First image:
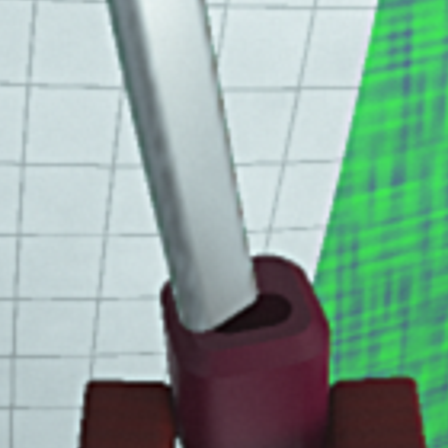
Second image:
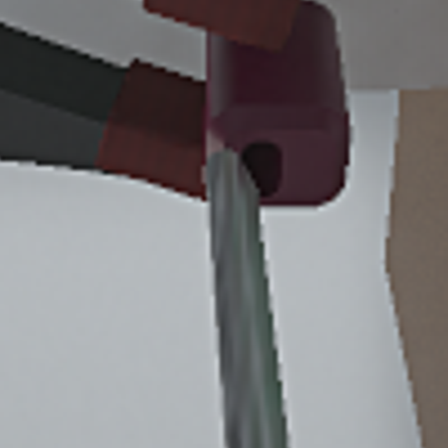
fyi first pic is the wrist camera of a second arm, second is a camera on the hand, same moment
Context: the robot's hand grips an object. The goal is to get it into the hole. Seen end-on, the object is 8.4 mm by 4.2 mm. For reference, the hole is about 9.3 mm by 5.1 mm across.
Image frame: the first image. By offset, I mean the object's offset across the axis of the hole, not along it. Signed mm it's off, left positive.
2.9 mm
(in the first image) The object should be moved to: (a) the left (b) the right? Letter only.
b
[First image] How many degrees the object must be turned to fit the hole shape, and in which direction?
26° clockwise
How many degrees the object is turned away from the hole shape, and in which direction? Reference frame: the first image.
26° counterclockwise
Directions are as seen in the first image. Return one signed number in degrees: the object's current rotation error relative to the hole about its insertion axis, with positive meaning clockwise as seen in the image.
-26
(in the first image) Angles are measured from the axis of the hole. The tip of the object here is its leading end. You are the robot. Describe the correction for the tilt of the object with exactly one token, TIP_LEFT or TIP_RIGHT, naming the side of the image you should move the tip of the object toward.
TIP_LEFT
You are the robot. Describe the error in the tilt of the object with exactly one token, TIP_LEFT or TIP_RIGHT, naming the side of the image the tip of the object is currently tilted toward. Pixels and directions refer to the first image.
TIP_RIGHT
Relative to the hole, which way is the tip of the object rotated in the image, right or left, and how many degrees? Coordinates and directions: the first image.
Right, 6 degrees
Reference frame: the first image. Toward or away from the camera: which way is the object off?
Toward the camera
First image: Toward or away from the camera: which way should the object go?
Away from the camera
